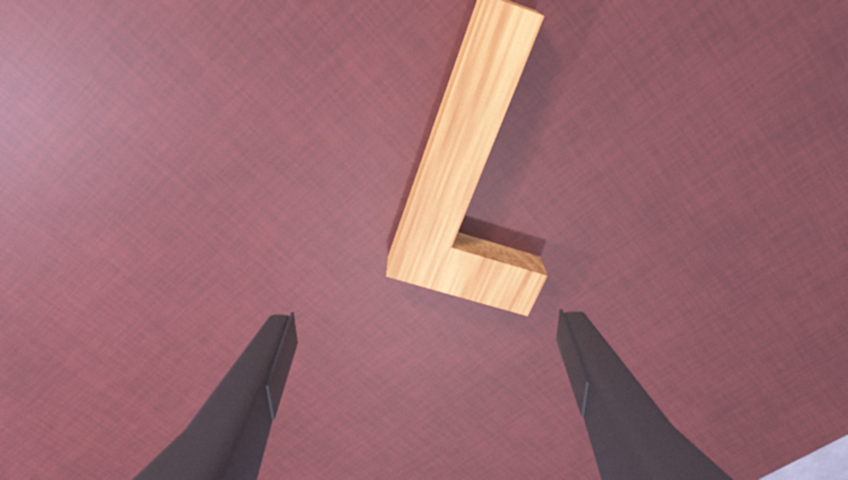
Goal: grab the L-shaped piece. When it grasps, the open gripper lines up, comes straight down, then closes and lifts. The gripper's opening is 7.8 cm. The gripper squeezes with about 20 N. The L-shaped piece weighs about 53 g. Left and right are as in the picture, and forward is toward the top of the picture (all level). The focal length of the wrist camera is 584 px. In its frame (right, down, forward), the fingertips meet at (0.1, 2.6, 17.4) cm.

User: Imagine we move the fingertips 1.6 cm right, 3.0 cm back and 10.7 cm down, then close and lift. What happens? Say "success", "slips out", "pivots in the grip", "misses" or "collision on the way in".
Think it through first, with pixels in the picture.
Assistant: Open fingertips: (377, 245) and (538, 243)
Their height above the table: 1.4 cm
Way in: clear.
The fingers overlap it by 0.5 cm from their tips.
Width at the pads: 2.8 cm
Once gripped, the pads press on it about 15° from head-on.
Weight: about 53 g
Center of mass: (465, 188), 3.2 cm horizontally from the middle of where it's gripped
The pads can hold that.
Answer: success

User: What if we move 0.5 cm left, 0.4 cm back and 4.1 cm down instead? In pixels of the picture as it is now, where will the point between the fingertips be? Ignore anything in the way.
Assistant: (412, 268)

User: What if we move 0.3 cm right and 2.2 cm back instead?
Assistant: (435, 384)
